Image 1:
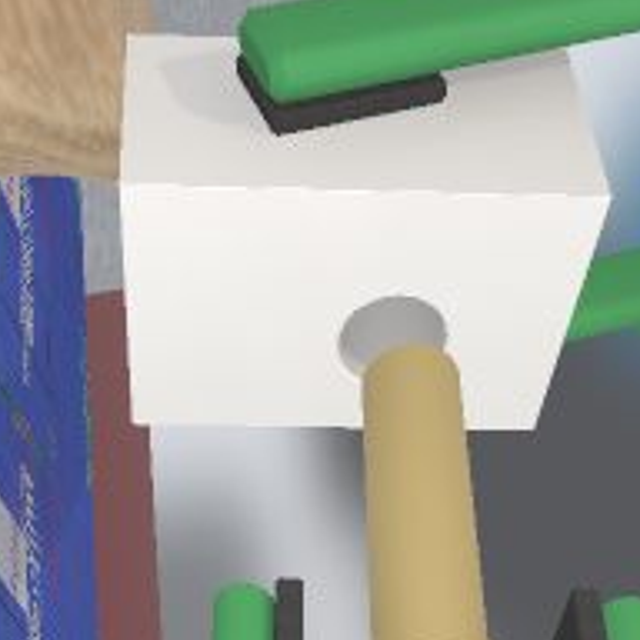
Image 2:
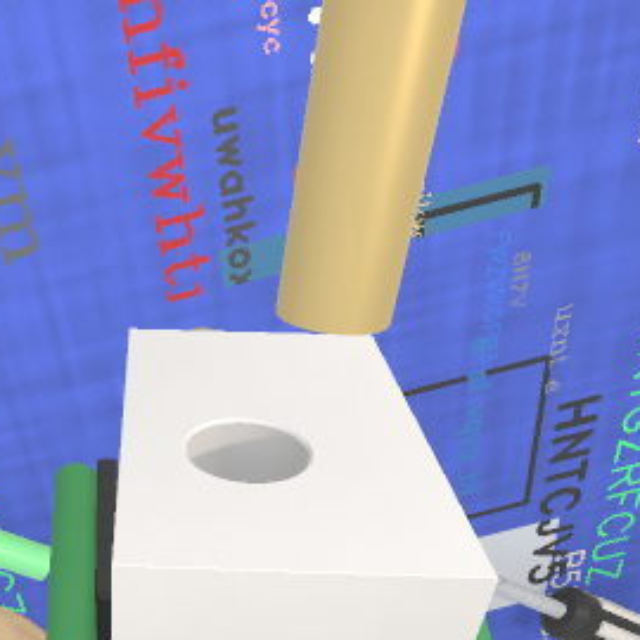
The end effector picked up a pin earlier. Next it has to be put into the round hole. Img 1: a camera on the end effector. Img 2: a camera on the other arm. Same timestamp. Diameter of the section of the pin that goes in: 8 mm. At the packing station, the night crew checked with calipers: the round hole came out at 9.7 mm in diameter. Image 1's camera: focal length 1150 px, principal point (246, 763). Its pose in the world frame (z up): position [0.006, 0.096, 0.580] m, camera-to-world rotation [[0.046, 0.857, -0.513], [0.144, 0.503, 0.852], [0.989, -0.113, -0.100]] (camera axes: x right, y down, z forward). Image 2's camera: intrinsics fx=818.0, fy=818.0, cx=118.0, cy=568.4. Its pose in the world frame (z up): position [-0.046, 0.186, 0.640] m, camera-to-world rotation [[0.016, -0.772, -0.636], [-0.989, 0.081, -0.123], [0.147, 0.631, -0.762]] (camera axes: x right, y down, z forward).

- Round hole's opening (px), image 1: (392, 344)
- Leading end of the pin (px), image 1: (410, 384)
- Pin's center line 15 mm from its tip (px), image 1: (420, 518)
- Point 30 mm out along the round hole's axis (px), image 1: (426, 607)
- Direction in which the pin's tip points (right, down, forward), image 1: [0.03, -0.84, 0.53]
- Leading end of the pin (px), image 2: (332, 316)
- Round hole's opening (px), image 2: (247, 448)
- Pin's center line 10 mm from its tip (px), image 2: (362, 159)
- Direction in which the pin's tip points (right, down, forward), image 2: [-0.04, 0.82, 0.58]
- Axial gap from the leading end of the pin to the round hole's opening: 10.7 mm
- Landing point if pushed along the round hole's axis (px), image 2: (308, 449)
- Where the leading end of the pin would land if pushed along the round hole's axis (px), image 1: (398, 298)

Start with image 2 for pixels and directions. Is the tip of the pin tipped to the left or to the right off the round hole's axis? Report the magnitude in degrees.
1 degree left

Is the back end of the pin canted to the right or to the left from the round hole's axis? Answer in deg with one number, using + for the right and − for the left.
1

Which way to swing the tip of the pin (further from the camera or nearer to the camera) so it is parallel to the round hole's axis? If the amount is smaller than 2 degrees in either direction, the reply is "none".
Further

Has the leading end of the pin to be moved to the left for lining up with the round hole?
Yes

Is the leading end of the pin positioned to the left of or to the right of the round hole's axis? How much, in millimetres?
4.7 mm right
